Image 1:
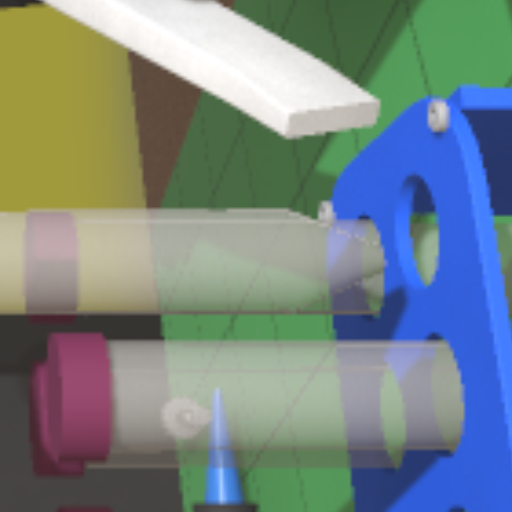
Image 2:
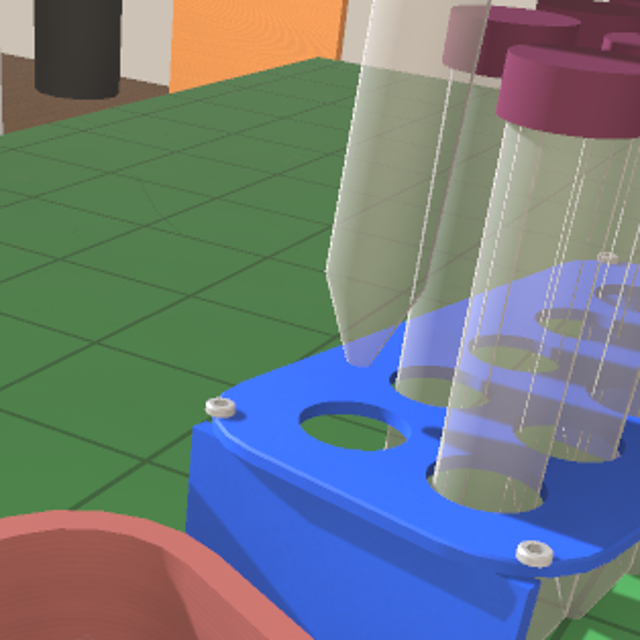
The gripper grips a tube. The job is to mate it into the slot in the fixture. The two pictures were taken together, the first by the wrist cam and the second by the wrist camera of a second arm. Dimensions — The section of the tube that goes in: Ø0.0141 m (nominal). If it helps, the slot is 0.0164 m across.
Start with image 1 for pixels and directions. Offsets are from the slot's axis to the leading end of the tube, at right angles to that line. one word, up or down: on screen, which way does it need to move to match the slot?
up
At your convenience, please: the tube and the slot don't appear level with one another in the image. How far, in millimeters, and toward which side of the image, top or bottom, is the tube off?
Toward the bottom, 3.7 mm
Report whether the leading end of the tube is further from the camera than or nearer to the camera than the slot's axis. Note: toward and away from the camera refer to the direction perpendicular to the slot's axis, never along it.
nearer
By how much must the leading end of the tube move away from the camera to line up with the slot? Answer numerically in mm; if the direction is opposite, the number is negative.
5.3
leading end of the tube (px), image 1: (381,259)
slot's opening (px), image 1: (416,232)
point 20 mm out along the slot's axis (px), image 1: (276,232)
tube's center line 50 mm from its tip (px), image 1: (17,262)
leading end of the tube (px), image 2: (358,361)
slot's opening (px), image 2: (354,424)
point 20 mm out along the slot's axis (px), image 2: (375,290)
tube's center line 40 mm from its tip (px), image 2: (417,69)
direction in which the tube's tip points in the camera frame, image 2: [-0.11, 0.79, 0.60]
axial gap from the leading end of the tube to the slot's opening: 7.1 mm
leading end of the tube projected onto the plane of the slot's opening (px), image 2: (351,406)
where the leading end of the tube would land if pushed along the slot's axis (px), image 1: (431,259)
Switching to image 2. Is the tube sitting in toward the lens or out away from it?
out
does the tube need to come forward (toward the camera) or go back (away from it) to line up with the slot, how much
forward, 6.4 mm
